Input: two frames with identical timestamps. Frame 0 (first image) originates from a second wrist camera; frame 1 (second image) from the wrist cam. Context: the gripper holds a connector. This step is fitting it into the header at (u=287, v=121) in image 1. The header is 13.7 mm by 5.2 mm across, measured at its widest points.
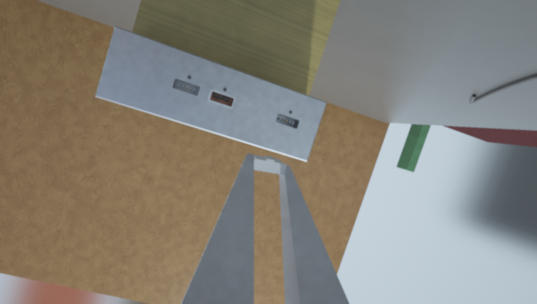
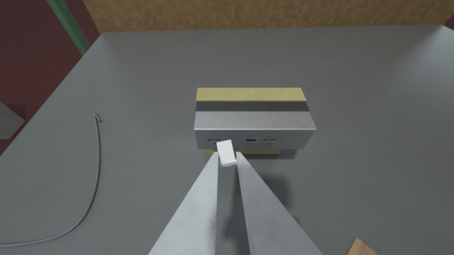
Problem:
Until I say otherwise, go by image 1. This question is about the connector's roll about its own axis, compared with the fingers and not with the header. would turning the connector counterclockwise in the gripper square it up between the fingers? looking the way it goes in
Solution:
no

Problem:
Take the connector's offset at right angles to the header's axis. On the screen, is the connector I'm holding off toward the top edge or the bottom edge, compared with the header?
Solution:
bottom

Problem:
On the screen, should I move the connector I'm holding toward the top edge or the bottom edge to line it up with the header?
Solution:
top

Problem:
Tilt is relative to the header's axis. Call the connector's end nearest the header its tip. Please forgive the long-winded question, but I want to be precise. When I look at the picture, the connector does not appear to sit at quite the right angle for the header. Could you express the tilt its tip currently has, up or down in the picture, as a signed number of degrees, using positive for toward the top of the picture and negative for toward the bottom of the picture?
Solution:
-3°

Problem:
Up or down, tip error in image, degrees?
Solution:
Down 3°

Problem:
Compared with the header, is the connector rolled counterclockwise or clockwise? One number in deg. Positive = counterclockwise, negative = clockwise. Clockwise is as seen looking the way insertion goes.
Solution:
8
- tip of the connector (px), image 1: (266, 161)
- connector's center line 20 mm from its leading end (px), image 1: (269, 166)
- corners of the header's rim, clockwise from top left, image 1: (278, 113), (299, 120), (296, 129), (275, 121)
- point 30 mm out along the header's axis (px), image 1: (305, 123)
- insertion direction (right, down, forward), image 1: [-0.19, -0.13, 0.97]
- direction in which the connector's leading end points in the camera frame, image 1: [-0.05, -0.08, 1.00]
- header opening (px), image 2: (214, 140)
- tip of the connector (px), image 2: (223, 142)
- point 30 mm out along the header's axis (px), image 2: (213, 166)
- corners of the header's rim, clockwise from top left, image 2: (207, 139), (220, 139), (220, 141), (208, 141)
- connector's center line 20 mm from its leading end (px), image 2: (227, 162)
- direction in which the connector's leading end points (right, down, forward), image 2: [-0.15, -0.78, 0.61]
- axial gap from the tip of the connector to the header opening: 18.6 mm
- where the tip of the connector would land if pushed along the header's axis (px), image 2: (223, 126)
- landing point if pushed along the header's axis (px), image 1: (259, 155)
